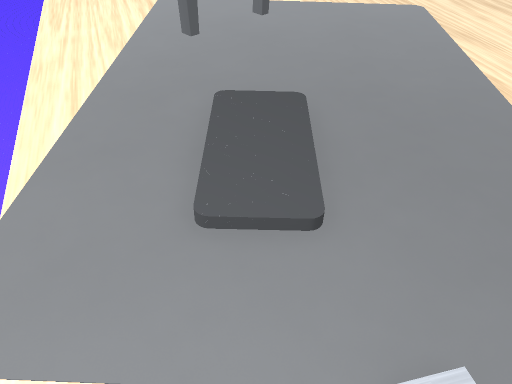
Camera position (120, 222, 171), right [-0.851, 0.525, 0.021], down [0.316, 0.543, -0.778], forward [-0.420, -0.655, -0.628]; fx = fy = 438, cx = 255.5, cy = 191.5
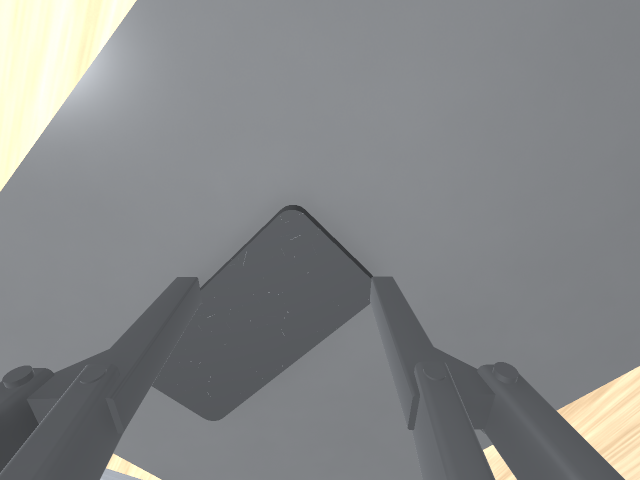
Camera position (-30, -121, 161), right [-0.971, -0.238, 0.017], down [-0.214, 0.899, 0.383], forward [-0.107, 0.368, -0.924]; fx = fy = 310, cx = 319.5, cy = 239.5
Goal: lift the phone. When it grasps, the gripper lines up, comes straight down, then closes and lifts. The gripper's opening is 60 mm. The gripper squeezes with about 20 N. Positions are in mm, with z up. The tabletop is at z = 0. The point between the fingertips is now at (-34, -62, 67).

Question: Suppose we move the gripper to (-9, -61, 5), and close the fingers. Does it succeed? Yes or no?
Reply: No
